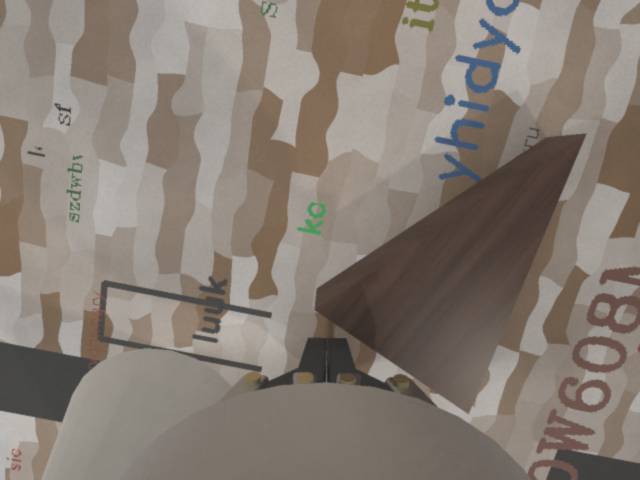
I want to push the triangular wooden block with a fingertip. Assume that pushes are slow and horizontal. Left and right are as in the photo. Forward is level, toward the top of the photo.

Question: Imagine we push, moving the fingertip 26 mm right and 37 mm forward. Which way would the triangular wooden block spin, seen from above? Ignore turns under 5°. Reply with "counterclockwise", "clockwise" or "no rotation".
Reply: clockwise
